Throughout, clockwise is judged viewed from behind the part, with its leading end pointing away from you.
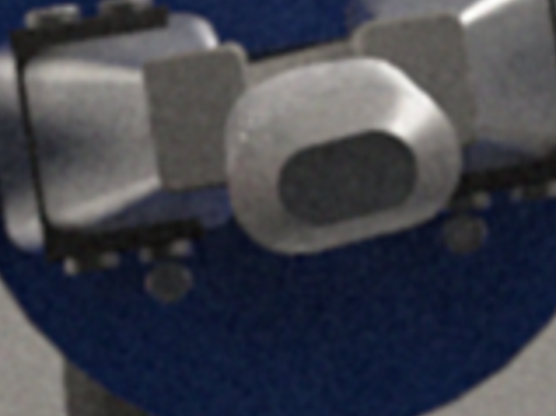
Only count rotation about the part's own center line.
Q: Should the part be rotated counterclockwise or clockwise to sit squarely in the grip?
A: Counterclockwise

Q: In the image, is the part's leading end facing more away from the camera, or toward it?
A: Toward
